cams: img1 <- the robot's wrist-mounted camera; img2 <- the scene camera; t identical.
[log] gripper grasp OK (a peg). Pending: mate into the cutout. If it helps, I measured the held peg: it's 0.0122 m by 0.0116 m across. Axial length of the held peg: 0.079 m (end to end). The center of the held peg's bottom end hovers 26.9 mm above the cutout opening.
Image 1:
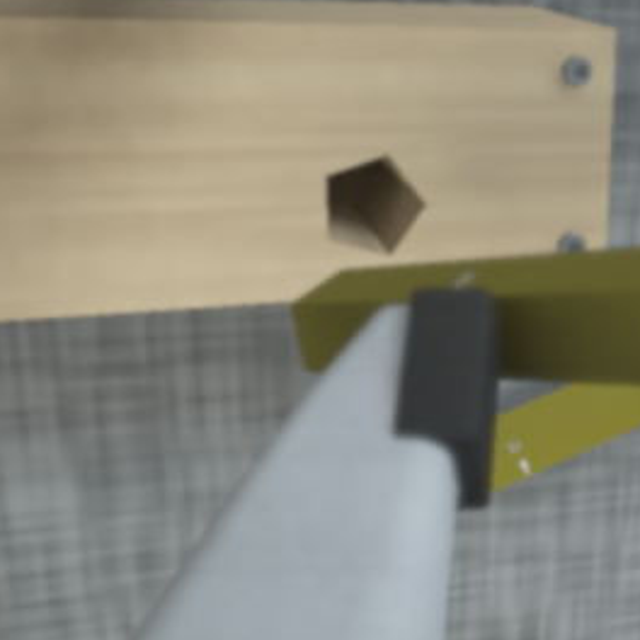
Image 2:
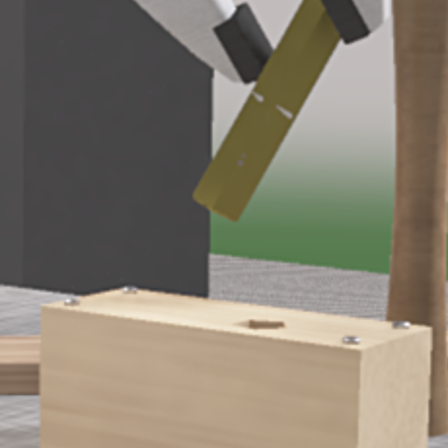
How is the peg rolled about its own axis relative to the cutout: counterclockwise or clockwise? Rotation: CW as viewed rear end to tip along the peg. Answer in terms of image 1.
counterclockwise

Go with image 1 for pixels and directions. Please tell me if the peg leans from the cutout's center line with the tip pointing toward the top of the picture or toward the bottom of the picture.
down

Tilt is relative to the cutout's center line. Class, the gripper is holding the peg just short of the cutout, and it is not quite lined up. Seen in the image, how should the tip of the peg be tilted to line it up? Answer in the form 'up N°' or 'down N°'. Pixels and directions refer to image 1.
up 14°

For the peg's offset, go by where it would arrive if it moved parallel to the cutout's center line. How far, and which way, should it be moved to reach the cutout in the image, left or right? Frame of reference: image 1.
9.6 mm right

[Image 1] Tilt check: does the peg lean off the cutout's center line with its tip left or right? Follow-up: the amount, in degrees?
left, 24°

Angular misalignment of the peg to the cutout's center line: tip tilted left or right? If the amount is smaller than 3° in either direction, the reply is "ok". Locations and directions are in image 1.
left

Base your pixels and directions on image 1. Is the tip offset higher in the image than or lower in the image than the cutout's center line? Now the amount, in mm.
lower, 6.4 mm

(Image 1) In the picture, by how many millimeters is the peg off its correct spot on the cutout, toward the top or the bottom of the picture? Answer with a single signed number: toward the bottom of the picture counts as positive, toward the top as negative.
+6.4 mm
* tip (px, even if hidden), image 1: [335, 326]
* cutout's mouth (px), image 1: [372, 206]
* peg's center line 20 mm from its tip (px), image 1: [442, 325]
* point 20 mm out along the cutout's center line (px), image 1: [404, 245]
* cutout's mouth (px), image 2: [261, 324]
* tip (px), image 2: [214, 210]
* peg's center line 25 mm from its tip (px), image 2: [267, 117]
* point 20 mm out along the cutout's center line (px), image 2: [263, 240]
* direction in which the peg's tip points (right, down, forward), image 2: [-0.49, 0.86, 0.10]
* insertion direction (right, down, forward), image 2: [-0.02, 0.99, 0.13]
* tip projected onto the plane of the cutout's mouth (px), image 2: [212, 324]
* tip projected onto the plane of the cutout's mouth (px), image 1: [302, 261]

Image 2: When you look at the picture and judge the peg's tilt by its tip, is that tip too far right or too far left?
The tip is too far left.

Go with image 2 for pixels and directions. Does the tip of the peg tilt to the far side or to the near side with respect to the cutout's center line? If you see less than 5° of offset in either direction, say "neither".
neither

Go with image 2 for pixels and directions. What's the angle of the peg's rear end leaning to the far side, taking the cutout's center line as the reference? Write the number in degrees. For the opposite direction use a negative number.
+1
